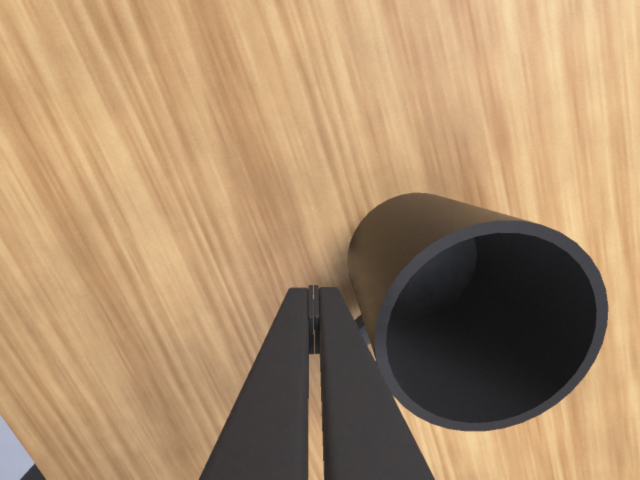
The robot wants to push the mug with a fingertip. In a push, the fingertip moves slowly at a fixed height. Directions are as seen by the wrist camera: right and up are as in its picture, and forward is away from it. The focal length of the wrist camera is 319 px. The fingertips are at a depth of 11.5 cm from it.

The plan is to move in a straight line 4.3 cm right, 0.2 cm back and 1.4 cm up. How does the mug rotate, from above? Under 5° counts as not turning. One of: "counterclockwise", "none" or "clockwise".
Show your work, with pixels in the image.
The push goes from (313, 302) to (436, 263).
In the image, it goes mostly right.
The center of mass is at (425, 291). Projected to the push's height, it's at (446, 316).
The push's line passes above the center of mass.
Pushing right, above the center of mass, turns it clockwise.
Answer: clockwise

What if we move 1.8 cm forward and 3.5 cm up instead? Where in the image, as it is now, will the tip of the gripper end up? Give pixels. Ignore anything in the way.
(314, 209)

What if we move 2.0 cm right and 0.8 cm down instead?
(369, 325)

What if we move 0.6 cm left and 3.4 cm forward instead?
(301, 288)

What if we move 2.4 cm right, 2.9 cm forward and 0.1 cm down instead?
(367, 291)

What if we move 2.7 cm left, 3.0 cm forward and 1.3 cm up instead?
(255, 260)

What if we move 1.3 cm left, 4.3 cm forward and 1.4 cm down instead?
(288, 314)

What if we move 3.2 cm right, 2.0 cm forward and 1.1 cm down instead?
(389, 319)
